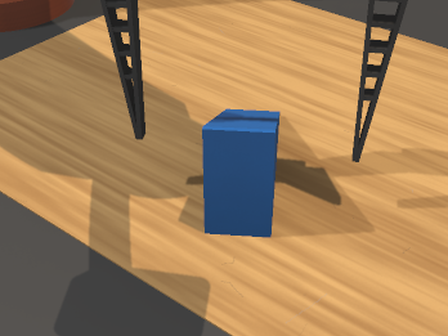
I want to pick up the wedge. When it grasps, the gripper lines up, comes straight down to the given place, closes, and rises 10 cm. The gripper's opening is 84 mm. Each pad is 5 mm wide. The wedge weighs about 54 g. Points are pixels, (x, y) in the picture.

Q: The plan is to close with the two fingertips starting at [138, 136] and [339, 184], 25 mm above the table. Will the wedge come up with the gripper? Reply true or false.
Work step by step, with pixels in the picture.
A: Way in: clear.
The fingers overlap it by 20 mm from their tips.
Width at the pads: 28 mm
Once gripped, the pads press on it about 15° from head-on.
Weight: about 54 g
Center of mass: [244, 154], 16 mm horizontally from the middle of where it's gripped
The pads can hold that.
Answer: true
